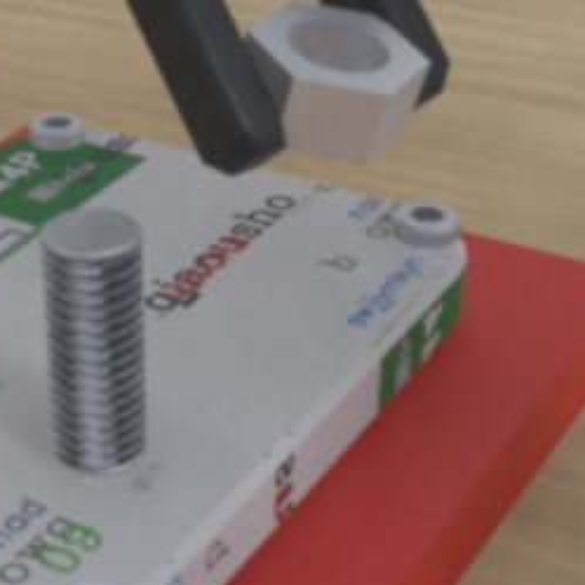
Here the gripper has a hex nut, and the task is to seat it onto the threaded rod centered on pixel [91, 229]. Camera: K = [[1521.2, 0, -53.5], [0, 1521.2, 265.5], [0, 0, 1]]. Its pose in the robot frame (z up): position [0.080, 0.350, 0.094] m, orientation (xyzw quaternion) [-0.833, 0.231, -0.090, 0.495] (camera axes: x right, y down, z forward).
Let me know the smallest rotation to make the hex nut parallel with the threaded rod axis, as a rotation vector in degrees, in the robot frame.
[-13, -5, 0]
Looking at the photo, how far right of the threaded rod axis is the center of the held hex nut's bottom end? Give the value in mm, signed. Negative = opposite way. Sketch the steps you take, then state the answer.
Leading end at (315, 116), threaded rod at (91, 229)
Gap along the axis ≈ 1.7 mm
Pushed straight on, it lands at (315, 134)
Its miss has a component of 222.9 px right
Scale that way ≈ 12.71 px/mm
Offset = 222.9 / 12.71 = 17.5 mm
Answer: 17.5
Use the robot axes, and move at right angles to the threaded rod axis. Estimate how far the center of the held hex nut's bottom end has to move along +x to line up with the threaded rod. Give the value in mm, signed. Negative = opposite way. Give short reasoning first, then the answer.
Move right ≈ -17.5 mm, along [0.80, -0.60, 0.00]
Move farther from the camera ≈ -16.7 mm, along [0.60, 0.80, 0.00]
x: -17.5 × 0.8 + -16.7 × 0.6 = -24.0 mm
Answer: -24.0
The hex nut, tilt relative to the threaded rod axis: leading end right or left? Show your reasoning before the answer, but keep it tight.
Leading end at (315, 116)
10 mm back along its center line: (349, 10)
If it were straight, that would be at (320, 1)
The difference has a component of 27.4 px right
At about 12.97 px/mm, that's 27.4 / 12.97 = 2.1 mm
Its tail end leans asin(2.1 / 10) = 12° that way, so its leading end points left
Answer: left
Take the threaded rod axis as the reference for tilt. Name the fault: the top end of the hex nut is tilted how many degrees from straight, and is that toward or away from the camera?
7 degrees toward the camera
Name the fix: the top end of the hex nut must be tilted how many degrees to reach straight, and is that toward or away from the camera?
7 degrees away from the camera
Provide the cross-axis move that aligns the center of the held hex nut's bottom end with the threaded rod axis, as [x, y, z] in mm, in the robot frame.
[-24.1, -2.7, 0.0]
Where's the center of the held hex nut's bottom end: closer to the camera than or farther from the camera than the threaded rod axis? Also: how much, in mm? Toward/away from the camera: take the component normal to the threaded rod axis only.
16.7 mm farther
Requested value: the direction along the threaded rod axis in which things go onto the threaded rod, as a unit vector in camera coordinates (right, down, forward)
[0.08, 0.87, 0.49]
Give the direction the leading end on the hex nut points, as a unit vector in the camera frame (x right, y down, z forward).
[-0.11, 0.78, 0.62]
